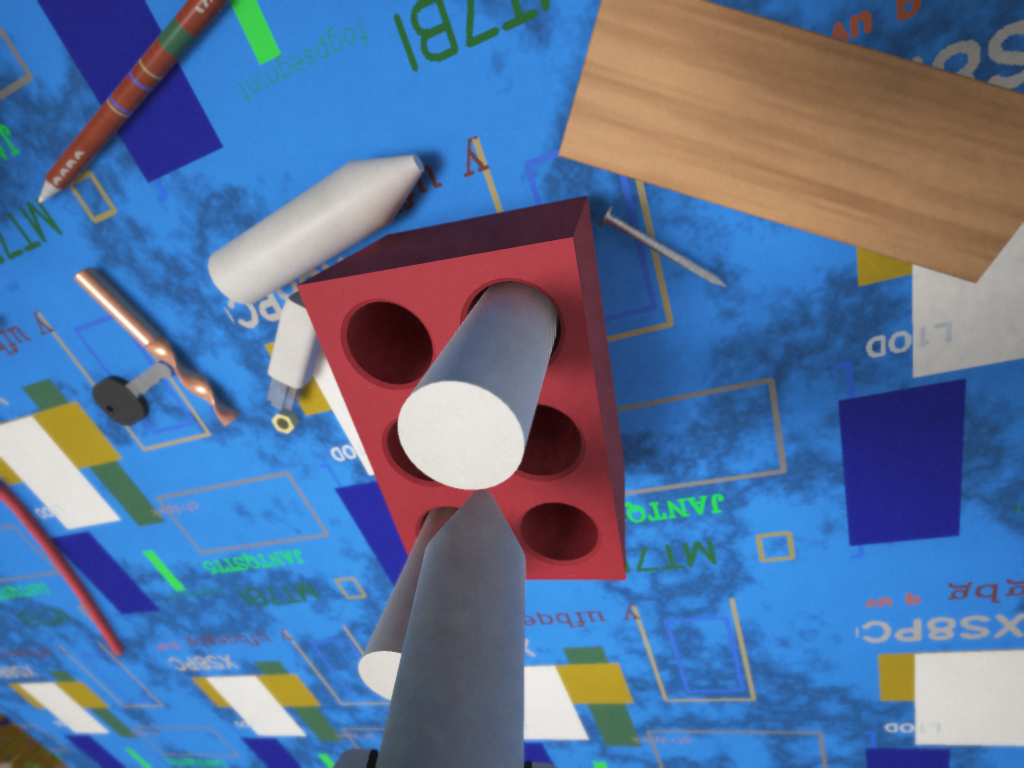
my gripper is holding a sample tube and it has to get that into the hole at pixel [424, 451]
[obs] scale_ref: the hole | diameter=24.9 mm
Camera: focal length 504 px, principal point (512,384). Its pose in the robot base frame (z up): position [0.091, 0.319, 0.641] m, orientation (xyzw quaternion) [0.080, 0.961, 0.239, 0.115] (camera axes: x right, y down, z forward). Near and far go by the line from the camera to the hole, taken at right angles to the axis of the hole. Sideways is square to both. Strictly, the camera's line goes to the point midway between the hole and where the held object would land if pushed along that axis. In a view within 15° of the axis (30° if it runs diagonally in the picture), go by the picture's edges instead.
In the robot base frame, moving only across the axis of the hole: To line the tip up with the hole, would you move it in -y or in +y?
-y
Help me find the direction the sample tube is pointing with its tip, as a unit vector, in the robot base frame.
[0.15, -0.04, -0.99]
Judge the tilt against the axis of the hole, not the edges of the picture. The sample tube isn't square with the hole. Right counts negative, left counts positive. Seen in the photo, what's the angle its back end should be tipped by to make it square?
8°
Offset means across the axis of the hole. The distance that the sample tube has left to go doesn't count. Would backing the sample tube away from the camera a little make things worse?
No
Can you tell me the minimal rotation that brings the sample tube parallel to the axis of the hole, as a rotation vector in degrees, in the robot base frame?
[2, 9, 0]
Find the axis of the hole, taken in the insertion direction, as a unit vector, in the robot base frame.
[0.00, 0.00, -1.00]
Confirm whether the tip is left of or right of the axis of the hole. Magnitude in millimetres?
right, 20 mm
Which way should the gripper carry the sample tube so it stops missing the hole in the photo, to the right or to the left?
It should carry it to the left.
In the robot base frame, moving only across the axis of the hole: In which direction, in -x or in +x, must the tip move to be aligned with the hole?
+x
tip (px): (482,497)
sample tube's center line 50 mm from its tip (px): (458,701)
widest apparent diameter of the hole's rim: 82 px
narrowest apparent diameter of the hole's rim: 62 px
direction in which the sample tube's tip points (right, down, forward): [0.03, -0.49, 0.87]
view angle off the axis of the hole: 42°
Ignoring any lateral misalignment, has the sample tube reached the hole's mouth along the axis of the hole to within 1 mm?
no
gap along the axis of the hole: 21 mm
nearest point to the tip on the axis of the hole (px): (398,498)
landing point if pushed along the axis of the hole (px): (499,449)
